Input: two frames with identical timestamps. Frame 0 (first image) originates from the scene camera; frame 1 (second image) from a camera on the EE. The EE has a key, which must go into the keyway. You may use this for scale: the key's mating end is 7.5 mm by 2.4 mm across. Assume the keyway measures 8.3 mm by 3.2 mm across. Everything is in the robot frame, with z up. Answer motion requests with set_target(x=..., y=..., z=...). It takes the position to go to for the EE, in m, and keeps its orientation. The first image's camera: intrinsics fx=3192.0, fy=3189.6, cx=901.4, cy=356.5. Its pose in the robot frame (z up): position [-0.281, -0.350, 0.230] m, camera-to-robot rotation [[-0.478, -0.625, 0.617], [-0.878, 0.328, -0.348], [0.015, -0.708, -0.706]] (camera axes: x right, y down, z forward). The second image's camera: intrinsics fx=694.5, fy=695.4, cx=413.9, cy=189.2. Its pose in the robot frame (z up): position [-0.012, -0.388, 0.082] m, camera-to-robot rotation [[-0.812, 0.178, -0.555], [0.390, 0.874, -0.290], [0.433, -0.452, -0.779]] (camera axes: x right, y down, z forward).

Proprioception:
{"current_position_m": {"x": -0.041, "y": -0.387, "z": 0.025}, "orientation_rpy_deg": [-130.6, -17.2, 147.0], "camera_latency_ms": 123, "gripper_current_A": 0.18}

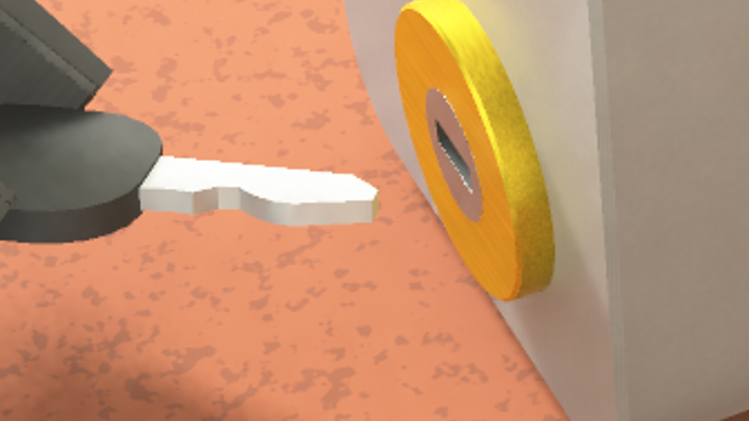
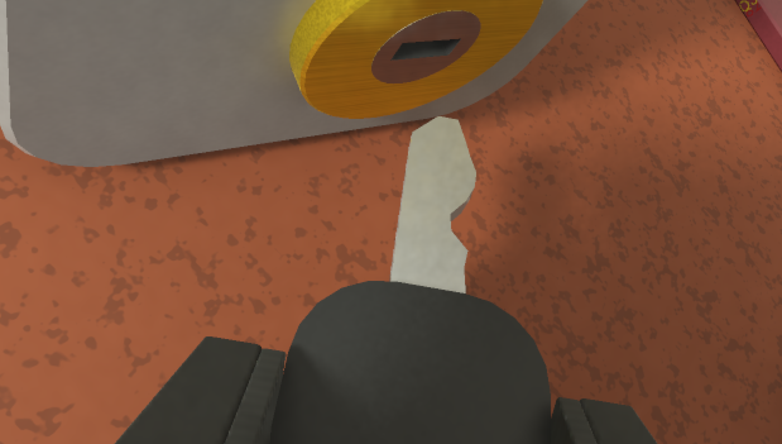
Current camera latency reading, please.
123 ms
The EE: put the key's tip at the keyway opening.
set_target(x=-0.041, y=-0.395, z=0.028)
